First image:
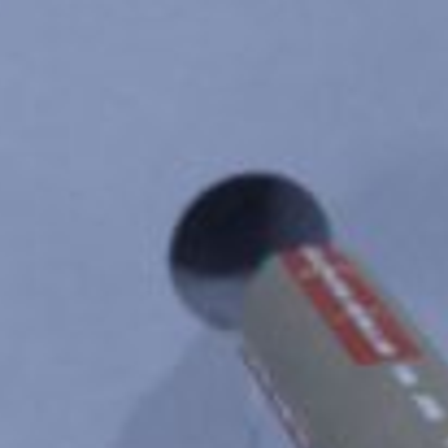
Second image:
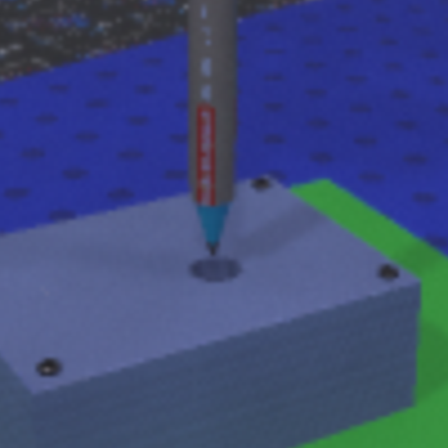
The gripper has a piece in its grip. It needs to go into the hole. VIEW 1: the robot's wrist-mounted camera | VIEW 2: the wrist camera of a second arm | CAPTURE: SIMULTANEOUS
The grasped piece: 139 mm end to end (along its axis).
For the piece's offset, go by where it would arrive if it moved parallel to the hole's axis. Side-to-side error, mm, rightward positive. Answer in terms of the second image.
-0.8 mm
